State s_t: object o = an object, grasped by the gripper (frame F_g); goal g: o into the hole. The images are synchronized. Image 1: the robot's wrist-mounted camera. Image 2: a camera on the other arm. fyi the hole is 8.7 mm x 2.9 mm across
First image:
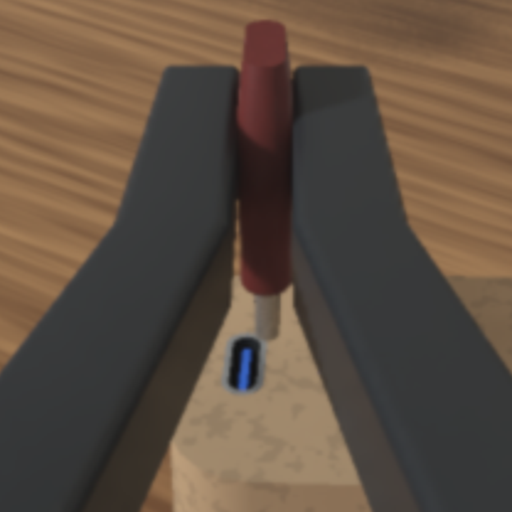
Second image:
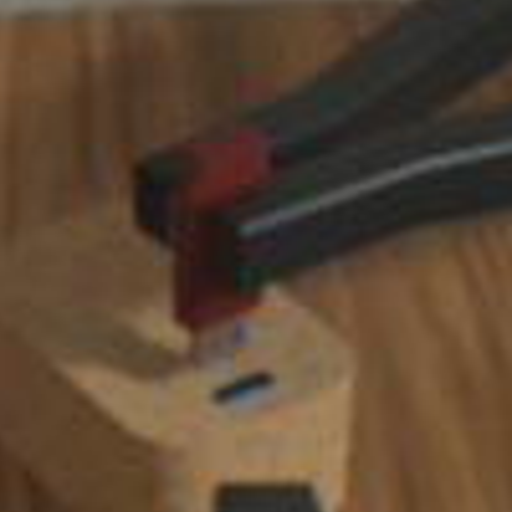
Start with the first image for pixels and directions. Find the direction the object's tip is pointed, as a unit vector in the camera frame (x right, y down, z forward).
[0.00, 0.87, 0.50]
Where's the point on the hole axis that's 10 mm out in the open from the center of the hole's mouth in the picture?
(242,282)
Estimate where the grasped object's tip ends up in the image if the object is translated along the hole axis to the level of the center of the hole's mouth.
(268,351)
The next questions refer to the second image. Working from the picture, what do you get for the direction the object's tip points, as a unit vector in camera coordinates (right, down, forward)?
[0.01, 0.73, 0.68]
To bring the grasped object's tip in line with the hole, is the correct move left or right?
right
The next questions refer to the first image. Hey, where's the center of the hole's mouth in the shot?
(244,363)
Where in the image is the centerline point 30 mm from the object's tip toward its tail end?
(264,50)
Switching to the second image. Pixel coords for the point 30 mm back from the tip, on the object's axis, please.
(222,146)
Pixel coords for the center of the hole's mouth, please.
(242,387)
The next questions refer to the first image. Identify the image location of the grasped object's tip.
(267,317)
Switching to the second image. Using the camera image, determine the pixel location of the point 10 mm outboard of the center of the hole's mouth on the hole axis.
(244,322)
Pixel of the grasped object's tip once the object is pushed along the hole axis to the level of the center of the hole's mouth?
(218,384)
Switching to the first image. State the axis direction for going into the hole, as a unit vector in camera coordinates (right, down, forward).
[0.00, 0.87, 0.50]
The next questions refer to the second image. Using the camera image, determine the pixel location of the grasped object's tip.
(218,356)
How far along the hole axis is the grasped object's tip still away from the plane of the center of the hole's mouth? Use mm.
4 mm
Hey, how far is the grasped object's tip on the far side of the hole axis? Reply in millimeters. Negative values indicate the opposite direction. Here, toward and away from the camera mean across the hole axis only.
+1
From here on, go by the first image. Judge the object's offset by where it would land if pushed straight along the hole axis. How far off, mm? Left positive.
-2 mm
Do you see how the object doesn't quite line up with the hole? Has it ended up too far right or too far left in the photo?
It's ended up too far right.
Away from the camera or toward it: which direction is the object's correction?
Toward the camera.
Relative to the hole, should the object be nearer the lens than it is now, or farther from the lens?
Nearer
